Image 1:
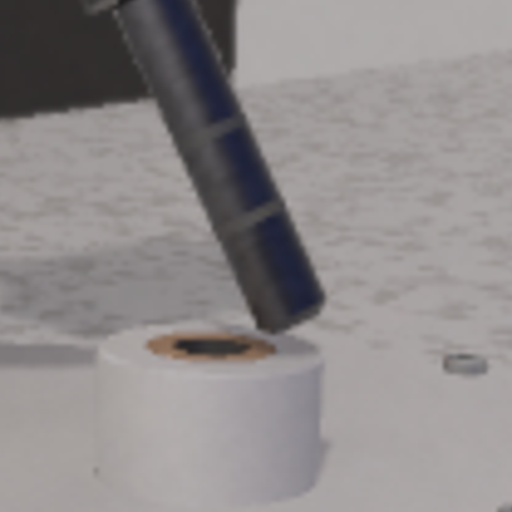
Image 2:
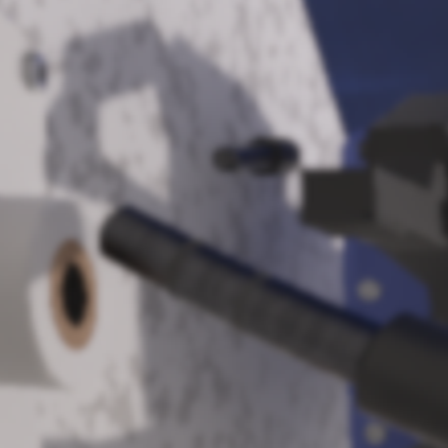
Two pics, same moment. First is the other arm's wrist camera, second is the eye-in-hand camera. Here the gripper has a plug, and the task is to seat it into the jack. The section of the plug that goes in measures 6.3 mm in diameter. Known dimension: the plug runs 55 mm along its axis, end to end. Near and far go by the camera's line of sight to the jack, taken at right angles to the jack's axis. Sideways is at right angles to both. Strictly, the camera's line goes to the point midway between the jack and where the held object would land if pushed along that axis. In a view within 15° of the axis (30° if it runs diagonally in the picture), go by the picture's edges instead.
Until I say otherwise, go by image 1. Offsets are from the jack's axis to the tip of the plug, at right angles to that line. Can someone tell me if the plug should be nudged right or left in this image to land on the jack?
It should be nudged left.

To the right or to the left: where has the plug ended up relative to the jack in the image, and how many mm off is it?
To the right, 7.1 mm

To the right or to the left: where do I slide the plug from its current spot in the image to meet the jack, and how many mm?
To the left, 7.1 mm

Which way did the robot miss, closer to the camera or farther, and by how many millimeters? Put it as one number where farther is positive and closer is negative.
-2.3 mm

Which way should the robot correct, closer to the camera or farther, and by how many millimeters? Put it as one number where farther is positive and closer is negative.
+2.3 mm

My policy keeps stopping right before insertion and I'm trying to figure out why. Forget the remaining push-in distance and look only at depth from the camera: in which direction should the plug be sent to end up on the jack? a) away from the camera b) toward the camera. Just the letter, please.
a

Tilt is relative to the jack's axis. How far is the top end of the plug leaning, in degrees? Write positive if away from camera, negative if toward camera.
+9°

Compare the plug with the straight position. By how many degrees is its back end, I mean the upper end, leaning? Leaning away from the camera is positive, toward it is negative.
+9°

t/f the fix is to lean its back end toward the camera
true

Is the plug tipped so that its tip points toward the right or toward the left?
Its tip points toward the right.

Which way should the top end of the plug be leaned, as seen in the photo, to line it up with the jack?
Right

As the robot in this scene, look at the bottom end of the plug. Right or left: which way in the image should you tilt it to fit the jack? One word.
left
